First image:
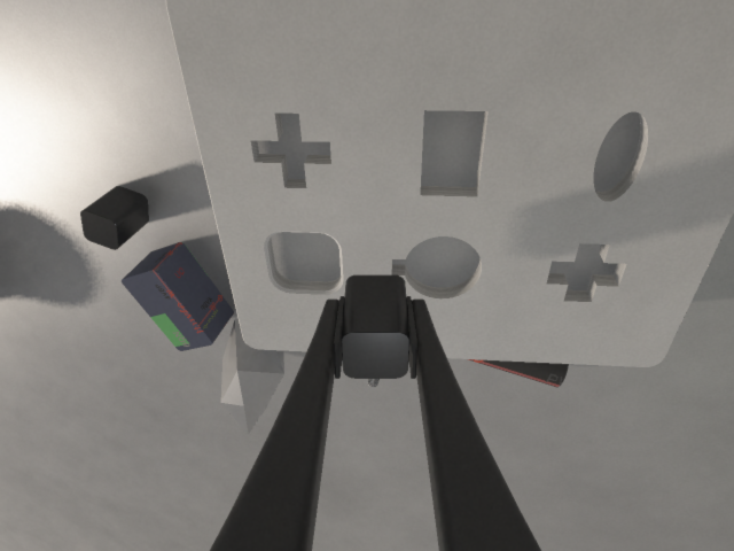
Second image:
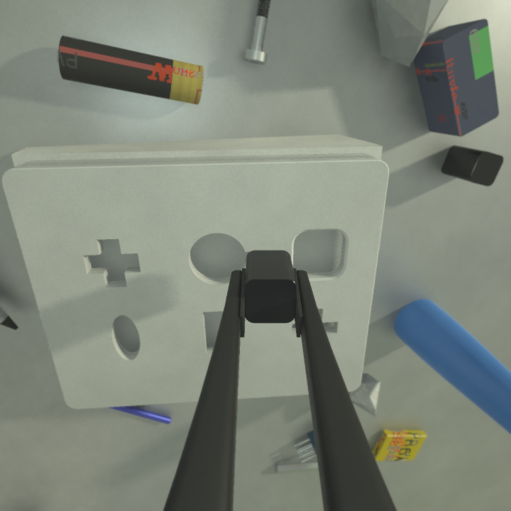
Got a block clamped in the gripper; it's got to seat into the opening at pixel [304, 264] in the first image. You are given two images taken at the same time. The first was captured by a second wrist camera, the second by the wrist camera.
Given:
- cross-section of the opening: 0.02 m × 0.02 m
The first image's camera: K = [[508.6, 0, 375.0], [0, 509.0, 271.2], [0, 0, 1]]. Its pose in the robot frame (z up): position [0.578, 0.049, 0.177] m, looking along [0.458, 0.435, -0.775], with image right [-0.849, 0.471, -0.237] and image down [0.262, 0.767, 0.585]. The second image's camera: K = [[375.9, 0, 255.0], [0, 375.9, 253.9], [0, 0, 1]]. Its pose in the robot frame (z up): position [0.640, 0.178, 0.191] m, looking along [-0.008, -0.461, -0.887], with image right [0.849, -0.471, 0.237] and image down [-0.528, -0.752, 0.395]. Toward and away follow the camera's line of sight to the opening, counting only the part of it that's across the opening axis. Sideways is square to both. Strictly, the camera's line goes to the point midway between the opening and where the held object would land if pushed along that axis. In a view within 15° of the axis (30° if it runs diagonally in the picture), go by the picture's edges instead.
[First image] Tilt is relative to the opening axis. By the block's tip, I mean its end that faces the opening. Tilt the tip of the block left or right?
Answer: Right

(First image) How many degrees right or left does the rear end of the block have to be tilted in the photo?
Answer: 4° left.
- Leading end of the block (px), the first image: (375, 297)
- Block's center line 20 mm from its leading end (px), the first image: (375, 353)
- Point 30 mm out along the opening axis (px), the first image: (280, 339)
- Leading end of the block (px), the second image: (268, 270)
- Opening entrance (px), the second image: (319, 255)
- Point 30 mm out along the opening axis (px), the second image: (342, 295)
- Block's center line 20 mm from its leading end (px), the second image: (270, 300)
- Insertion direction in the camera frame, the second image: [-0.07, -0.41, 0.91]
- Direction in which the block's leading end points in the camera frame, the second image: [0.00, -0.41, 0.91]
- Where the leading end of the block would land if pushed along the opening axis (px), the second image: (264, 255)
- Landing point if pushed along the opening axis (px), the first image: (378, 269)
